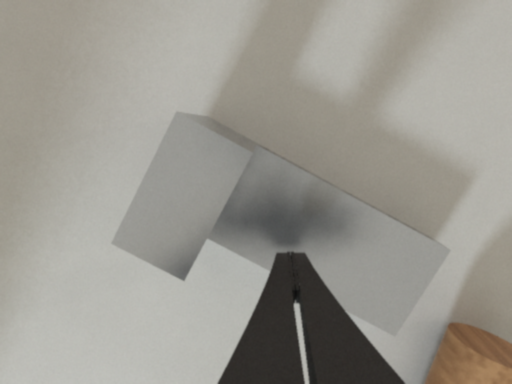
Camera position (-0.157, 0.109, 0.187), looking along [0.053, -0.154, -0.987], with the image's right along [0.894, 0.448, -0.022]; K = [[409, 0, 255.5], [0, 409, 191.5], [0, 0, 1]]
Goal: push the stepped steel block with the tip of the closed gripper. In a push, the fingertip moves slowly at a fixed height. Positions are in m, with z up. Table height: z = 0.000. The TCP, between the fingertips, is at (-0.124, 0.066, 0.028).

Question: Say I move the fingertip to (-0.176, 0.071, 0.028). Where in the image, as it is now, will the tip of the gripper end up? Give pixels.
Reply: (181, 189)

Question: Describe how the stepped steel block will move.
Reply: It slides, and turns clockwise by about 15° (seen from above).
